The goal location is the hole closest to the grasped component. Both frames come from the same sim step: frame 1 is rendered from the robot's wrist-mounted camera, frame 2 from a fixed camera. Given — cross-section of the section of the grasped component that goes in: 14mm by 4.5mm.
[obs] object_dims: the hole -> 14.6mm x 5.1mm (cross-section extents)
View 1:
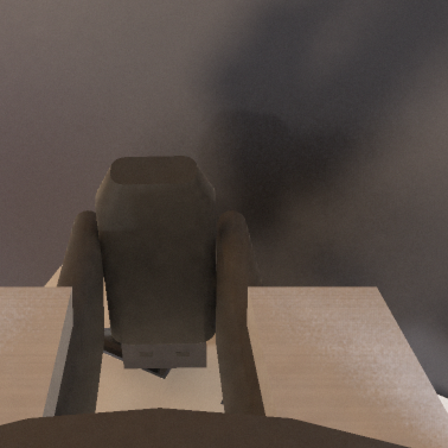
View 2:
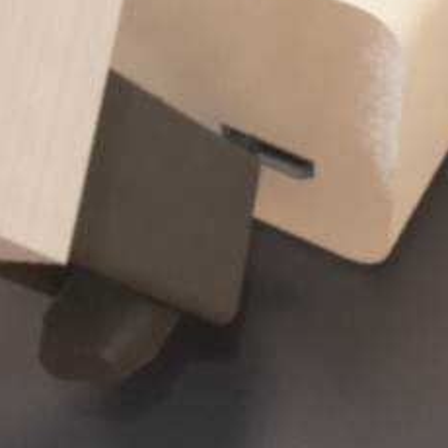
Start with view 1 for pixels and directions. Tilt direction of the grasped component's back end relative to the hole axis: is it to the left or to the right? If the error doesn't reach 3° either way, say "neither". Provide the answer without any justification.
Left

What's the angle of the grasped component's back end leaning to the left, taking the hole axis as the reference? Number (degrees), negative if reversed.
9

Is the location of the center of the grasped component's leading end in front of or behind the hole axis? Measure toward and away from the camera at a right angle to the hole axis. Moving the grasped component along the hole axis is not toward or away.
In front

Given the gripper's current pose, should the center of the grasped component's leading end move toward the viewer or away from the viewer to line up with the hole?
Away

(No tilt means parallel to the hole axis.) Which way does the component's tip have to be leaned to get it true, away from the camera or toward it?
Toward

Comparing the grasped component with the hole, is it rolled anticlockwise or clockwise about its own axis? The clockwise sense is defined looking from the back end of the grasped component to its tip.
Anticlockwise

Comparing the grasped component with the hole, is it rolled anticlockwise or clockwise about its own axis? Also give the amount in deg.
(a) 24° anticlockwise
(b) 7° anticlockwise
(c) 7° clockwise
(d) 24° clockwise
a
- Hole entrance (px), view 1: [131, 350]
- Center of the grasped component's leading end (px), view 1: [165, 358]
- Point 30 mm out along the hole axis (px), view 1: [152, 220]
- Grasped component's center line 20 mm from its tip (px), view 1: [160, 284]
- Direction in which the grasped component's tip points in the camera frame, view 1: [0.04, 0.63, 0.78]
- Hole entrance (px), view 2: [267, 154]
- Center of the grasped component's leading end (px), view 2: [220, 146]
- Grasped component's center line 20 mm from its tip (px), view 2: [163, 234]
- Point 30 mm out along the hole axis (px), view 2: [165, 307]
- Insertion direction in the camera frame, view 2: [0.52, -0.68, 0.51]
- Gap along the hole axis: 2.6 mm
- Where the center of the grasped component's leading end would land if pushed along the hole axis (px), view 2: [228, 134]
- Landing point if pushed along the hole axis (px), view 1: [163, 368]
